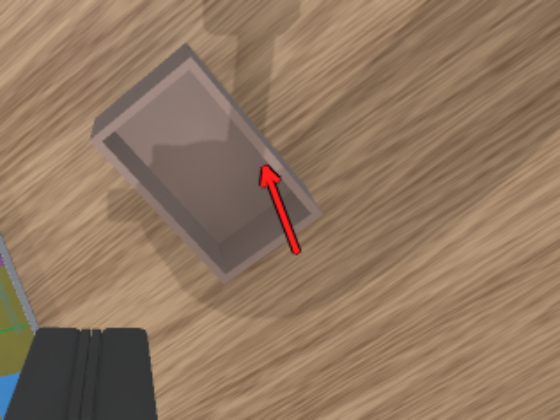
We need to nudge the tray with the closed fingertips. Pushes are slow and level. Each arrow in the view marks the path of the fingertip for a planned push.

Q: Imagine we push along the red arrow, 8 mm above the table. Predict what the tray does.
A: It slides, and turns counterclockwise by about 20° (seen from above).
